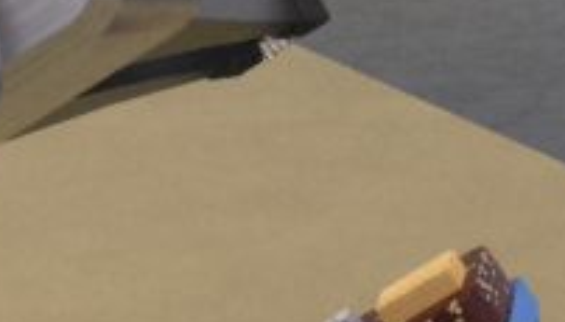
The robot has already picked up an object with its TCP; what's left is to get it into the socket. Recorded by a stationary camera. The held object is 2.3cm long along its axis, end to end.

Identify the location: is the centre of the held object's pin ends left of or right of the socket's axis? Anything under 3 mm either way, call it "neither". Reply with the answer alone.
Right
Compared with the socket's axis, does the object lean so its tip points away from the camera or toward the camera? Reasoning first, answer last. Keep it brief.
If it were straight, the object would be seen about 85° from end-on
It's seen about 101° from end-on
Its rear end leans 101 - 85 = 16° away from the camera, so its tip points toward the camera
So: Toward
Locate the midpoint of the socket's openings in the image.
(413, 278)
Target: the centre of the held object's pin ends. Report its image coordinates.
(280, 52)
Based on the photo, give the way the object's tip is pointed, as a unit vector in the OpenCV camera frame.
[0.57, 0.82, -0.07]
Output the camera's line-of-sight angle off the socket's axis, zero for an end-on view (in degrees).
78°
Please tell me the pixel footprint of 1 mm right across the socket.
3.8
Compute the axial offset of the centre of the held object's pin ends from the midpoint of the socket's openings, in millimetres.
66.8 mm
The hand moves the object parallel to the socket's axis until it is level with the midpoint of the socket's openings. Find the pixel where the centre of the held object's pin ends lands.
(417, 253)
